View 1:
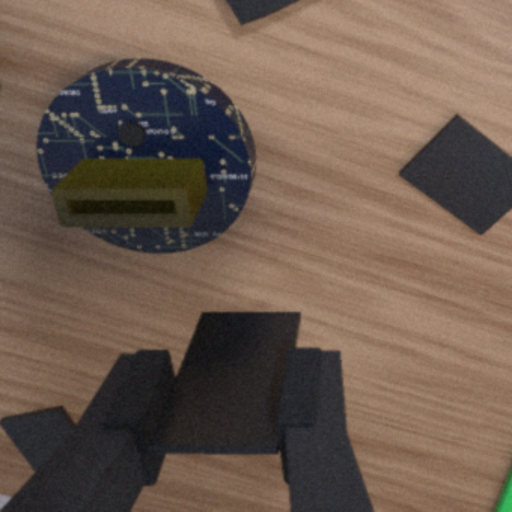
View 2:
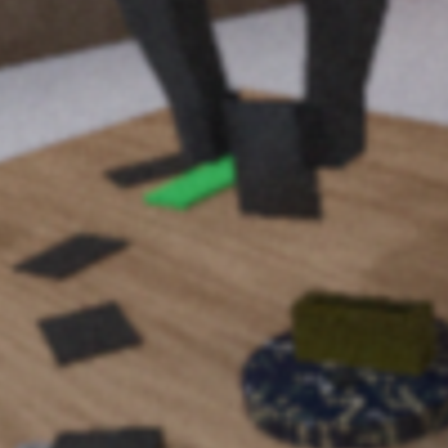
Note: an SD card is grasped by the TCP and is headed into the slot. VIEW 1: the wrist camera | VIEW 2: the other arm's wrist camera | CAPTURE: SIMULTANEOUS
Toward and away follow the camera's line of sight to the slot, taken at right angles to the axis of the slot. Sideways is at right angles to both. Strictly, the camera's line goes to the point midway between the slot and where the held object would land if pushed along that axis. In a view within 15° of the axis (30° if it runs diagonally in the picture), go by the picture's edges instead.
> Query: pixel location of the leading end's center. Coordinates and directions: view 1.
(251, 314)

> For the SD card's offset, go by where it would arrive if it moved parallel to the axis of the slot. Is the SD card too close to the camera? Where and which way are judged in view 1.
No.

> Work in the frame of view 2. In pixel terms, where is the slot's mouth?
(359, 304)

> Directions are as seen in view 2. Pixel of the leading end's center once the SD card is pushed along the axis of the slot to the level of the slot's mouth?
(286, 256)

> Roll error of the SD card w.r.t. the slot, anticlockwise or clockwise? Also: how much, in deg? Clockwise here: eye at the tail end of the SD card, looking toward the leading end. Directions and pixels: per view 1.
1° anticlockwise

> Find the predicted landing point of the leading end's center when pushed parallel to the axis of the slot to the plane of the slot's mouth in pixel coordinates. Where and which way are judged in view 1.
(260, 282)

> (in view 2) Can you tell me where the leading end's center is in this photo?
(281, 218)

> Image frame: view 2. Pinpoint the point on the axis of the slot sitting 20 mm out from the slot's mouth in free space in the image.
(350, 225)

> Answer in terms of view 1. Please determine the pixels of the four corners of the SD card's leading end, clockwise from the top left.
(202, 311), (301, 310), (301, 317), (203, 318)

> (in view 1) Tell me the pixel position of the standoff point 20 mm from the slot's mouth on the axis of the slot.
(79, 266)

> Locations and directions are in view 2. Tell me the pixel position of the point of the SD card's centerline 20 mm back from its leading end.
(271, 145)

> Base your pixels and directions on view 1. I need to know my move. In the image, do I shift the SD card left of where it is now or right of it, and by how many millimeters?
Left of it, 39.1 mm

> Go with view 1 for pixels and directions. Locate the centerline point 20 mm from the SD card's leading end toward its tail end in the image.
(230, 391)

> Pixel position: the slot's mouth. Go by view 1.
(121, 208)

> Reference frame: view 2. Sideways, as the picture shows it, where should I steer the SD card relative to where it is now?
Further right

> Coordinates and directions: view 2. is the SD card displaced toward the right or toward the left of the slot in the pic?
toward the left
